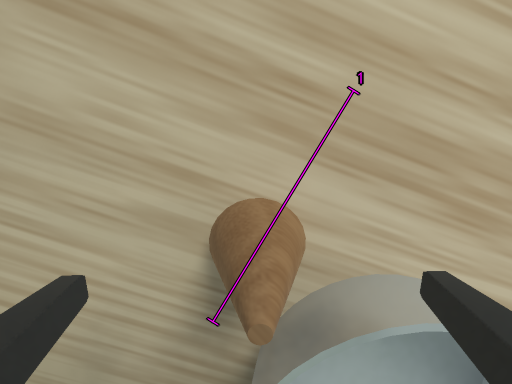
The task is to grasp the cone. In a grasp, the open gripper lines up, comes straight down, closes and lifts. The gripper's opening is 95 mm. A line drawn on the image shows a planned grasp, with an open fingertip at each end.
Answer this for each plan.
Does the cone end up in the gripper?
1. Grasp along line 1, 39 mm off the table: No.
